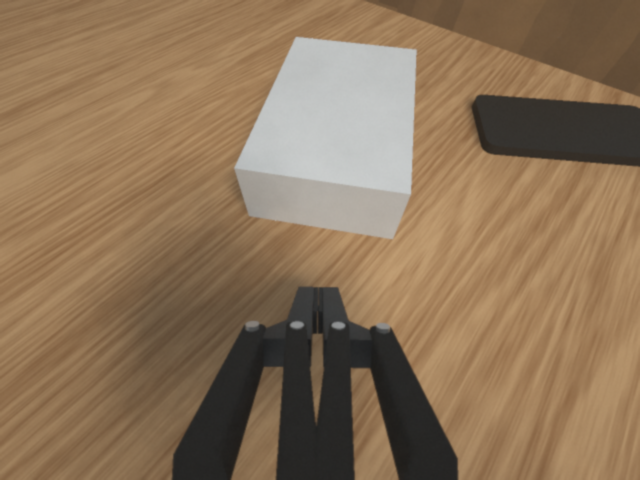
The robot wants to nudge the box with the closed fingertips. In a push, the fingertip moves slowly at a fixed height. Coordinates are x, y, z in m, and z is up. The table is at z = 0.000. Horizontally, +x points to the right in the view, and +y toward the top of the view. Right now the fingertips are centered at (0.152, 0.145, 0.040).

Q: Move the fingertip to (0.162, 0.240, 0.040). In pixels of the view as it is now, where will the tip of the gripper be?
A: (334, 160)

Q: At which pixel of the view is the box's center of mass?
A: (338, 126)

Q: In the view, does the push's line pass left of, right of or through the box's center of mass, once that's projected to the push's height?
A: Through it

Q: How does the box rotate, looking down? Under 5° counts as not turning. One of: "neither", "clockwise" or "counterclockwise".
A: neither

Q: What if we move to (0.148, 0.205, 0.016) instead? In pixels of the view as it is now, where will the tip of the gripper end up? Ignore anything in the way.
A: (312, 224)

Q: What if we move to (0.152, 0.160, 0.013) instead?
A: (317, 289)
